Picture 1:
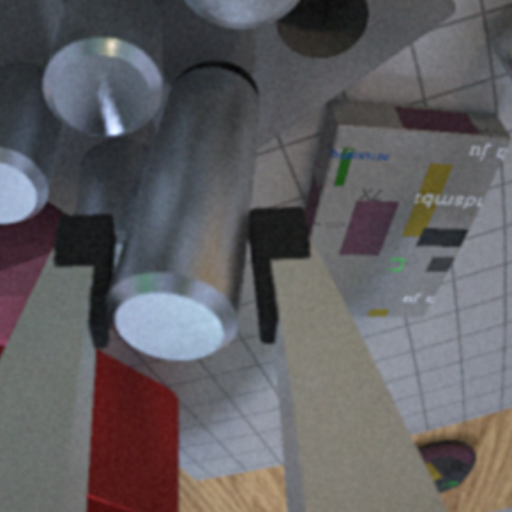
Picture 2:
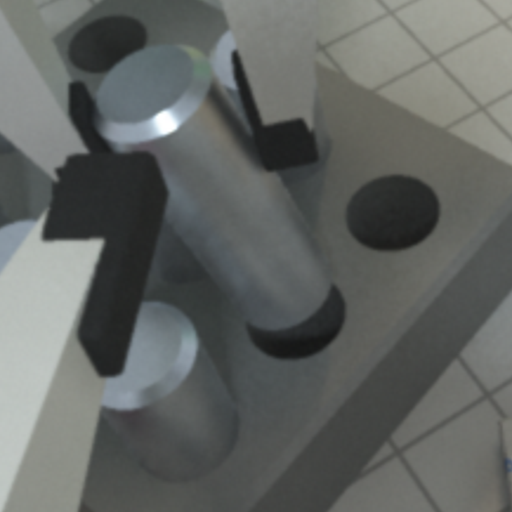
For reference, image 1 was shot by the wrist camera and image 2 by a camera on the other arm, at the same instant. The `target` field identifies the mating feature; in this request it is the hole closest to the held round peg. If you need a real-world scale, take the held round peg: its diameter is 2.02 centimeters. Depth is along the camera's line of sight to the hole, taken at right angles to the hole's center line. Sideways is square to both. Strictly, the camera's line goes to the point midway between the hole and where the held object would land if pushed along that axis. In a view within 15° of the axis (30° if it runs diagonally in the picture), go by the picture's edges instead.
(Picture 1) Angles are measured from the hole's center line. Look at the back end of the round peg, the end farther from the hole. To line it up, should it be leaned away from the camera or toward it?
Away
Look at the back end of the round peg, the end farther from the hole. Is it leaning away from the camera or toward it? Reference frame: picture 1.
Toward it
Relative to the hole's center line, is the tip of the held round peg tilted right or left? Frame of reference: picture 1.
Right
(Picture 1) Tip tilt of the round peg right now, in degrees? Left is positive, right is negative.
-9°
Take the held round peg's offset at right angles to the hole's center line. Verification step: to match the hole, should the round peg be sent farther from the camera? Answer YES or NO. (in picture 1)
YES
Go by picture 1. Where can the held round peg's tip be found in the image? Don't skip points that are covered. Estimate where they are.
(214, 103)
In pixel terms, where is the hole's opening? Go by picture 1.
(214, 98)
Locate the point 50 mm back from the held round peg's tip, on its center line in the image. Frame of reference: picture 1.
(180, 272)
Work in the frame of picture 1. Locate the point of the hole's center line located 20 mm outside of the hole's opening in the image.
(220, 153)
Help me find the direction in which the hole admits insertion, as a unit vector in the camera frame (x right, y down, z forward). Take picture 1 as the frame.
[0.04, -0.75, 0.67]
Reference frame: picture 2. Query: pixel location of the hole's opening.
(295, 315)
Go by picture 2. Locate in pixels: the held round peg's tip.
(287, 290)
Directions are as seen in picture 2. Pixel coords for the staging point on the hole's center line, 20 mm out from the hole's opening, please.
(275, 260)
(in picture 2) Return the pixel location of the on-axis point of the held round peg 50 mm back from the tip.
(177, 130)
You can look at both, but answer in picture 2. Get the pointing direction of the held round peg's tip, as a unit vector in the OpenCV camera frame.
[0.27, 0.58, 0.77]
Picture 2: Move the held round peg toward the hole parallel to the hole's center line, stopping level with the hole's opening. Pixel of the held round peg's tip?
(292, 304)
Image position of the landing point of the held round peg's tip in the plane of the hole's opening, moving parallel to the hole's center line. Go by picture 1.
(212, 89)
